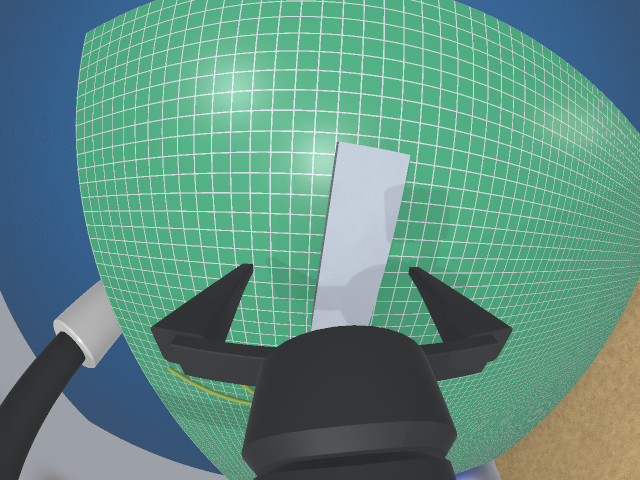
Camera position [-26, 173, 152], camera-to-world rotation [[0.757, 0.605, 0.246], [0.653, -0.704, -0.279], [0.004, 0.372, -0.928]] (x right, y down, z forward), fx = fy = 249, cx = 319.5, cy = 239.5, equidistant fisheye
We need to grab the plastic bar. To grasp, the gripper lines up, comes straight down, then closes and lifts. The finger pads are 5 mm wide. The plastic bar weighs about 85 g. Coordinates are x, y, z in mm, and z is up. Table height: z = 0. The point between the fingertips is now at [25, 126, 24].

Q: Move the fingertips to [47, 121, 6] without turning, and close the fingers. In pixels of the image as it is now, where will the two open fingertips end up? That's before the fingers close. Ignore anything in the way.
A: [281, 277] and [414, 279]

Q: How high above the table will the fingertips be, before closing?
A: 6 mm

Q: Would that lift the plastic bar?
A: Yes.

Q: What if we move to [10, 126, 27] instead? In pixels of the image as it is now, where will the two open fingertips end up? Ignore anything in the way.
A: [232, 253] and [394, 258]

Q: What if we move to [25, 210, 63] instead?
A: [363, 159] and [542, 186]

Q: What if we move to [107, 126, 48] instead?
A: [355, 358] and [479, 345]

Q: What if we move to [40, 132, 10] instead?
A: [283, 263] and [422, 265]
